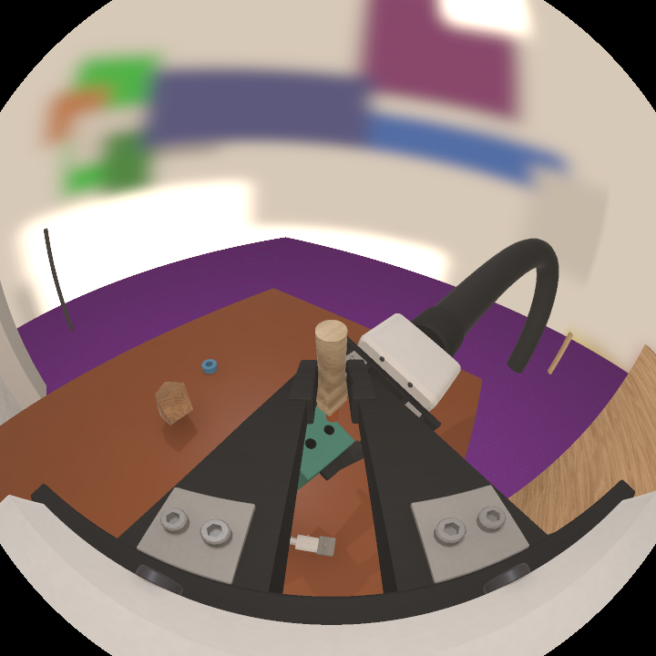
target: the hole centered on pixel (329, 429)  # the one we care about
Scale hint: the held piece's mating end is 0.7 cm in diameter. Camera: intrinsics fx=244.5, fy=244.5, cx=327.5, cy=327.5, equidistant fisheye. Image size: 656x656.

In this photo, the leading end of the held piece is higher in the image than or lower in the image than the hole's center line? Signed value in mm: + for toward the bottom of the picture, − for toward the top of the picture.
5.2
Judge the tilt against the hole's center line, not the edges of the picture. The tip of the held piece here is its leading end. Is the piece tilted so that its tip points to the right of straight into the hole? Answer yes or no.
yes
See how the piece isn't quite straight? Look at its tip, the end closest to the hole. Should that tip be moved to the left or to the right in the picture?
Left
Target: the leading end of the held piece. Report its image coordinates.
[332, 417]
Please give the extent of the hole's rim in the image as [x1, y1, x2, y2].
[323, 425, 334, 434]
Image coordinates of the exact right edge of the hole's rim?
[334, 430]
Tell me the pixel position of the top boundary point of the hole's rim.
[329, 425]
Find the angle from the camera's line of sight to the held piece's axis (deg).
27°
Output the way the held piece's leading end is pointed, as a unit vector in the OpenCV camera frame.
[0.02, 0.74, 0.68]
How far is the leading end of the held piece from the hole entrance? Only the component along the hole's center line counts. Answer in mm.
27.4 mm
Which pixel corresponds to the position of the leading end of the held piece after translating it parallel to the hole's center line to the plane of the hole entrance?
[319, 435]
